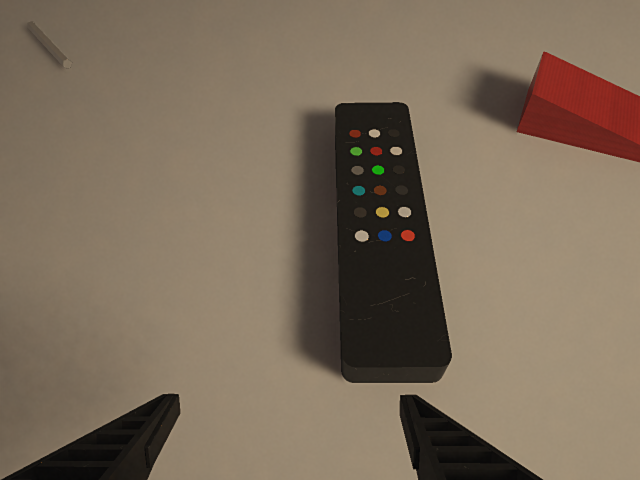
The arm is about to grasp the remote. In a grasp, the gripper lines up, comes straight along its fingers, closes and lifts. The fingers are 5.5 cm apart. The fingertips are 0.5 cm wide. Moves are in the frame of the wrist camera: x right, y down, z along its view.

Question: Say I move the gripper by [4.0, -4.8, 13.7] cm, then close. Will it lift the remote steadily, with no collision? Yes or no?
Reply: Yes

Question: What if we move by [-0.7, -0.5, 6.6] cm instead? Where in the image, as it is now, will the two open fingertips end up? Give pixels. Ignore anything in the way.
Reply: [212, 331] and [352, 331]

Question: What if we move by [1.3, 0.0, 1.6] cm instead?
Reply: [244, 383] and [437, 384]
